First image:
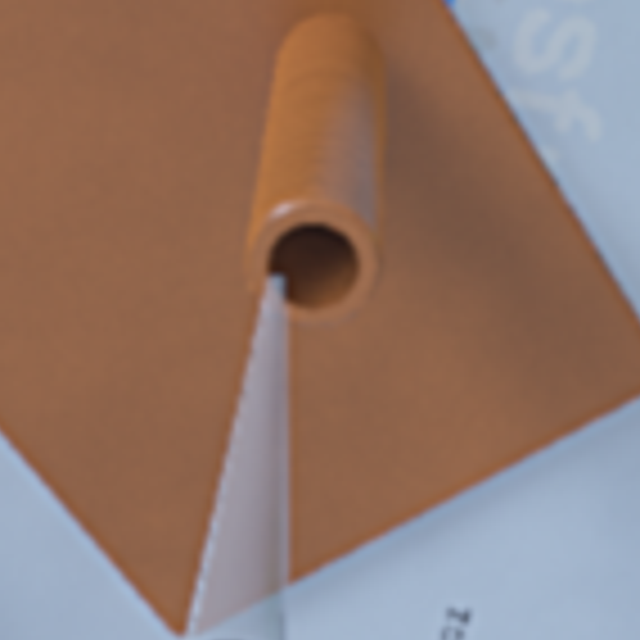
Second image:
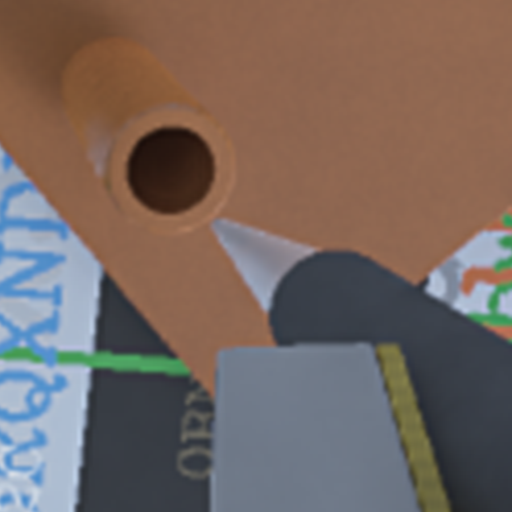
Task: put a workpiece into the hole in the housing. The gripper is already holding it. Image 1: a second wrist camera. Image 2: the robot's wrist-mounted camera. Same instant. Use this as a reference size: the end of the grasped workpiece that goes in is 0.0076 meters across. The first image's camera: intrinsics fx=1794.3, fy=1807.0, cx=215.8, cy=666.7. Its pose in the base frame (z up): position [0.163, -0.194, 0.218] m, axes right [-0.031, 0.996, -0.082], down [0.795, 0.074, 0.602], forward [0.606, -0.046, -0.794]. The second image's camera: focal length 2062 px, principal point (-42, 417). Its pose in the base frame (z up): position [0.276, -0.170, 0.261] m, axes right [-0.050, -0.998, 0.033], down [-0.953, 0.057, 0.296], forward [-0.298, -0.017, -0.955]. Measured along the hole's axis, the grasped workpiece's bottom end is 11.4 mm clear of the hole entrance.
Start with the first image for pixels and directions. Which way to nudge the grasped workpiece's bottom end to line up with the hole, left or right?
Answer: Right
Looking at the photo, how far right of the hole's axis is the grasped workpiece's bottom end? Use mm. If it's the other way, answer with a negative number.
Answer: -3
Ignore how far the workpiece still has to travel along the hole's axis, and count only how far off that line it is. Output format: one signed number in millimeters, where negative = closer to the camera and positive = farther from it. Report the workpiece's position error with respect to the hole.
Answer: -3
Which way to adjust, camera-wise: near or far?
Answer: Far.
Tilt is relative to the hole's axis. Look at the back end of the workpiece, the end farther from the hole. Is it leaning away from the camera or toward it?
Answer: Away
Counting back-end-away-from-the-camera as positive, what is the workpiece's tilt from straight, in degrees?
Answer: 5 degrees
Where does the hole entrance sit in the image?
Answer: (313, 266)
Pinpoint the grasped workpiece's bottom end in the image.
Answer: (276, 283)
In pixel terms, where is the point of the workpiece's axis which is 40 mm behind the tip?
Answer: (245, 567)
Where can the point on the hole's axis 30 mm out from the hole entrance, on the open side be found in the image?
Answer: (299, 422)
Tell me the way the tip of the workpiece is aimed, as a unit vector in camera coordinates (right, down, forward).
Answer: [0.08, -0.67, 0.73]
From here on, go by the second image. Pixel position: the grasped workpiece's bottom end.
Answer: (219, 225)
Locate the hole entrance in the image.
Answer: (170, 170)
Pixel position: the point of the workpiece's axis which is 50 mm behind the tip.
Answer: (324, 306)
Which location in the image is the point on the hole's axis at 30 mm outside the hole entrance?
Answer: (216, 233)
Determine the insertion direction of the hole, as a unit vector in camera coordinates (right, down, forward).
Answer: [-0.03, -0.30, 0.95]
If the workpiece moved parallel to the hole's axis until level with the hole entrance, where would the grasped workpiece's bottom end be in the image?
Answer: (201, 202)
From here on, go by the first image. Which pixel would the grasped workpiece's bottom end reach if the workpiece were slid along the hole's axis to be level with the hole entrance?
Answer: (283, 230)
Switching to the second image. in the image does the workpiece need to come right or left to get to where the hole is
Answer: left
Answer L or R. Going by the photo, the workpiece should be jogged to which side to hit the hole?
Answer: L
